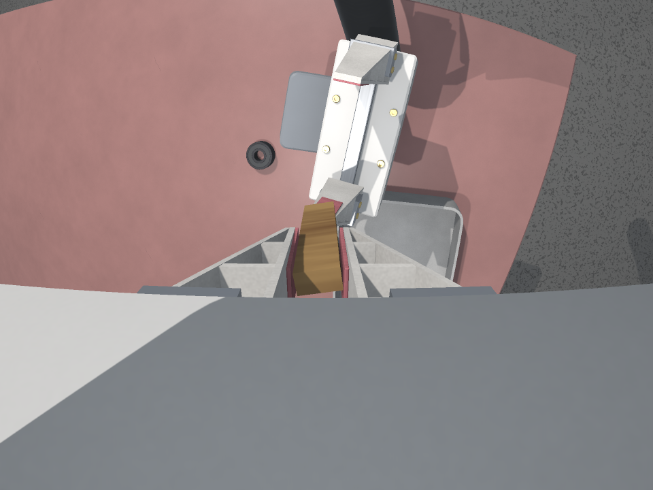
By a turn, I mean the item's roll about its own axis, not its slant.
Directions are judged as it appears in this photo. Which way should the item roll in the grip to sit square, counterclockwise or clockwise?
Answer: Clockwise
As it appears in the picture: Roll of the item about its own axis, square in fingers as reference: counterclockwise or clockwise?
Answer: Counterclockwise
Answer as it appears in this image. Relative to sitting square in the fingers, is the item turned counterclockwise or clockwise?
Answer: Counterclockwise
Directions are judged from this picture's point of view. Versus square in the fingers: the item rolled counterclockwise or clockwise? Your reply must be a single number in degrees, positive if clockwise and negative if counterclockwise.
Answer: -8
